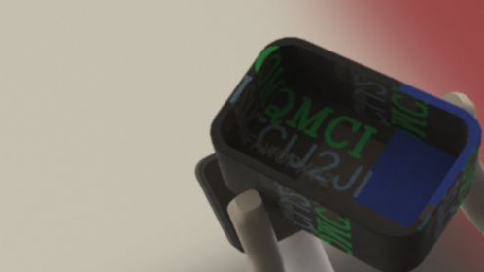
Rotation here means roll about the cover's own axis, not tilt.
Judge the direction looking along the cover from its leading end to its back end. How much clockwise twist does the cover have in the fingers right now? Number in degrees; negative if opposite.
-31

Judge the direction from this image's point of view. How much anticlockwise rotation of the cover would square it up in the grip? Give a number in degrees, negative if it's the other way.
-31
